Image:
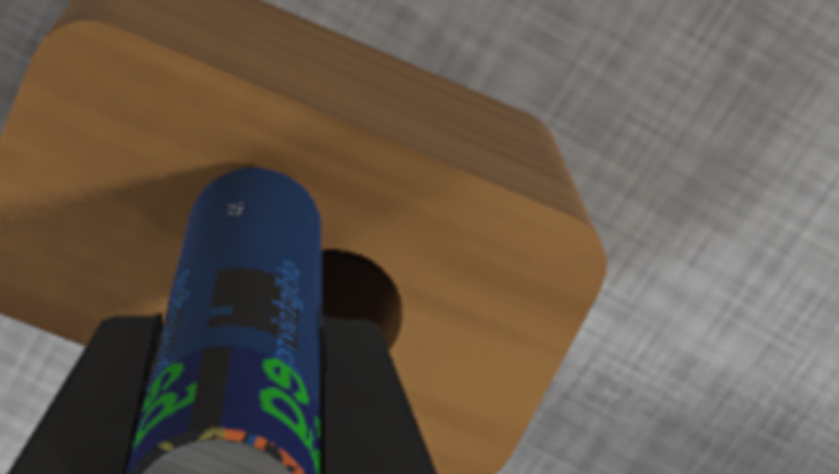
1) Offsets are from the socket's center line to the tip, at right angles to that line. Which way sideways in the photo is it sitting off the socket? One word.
left
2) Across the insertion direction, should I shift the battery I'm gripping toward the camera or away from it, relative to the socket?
I should shift it away from the camera.
